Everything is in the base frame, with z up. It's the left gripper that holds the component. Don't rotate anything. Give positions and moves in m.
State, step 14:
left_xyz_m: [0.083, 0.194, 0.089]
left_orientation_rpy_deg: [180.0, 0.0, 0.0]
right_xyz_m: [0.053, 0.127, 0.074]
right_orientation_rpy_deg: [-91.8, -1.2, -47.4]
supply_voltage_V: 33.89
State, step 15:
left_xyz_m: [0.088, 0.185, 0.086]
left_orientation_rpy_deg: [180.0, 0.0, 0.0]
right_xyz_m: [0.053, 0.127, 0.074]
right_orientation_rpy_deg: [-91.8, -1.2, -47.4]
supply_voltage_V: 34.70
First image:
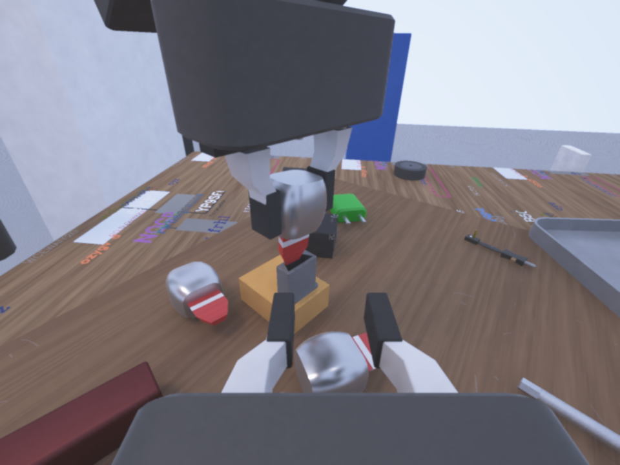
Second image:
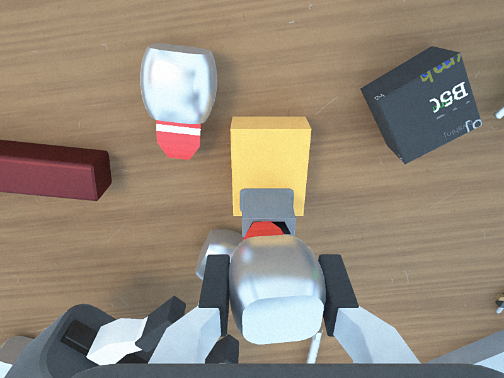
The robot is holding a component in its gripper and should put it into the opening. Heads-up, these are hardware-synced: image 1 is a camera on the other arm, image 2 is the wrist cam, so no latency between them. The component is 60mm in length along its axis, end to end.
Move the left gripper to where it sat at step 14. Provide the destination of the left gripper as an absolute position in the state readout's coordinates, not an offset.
[0.083, 0.194, 0.089]
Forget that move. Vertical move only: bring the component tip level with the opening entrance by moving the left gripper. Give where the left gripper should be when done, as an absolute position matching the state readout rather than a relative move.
[0.088, 0.185, 0.085]
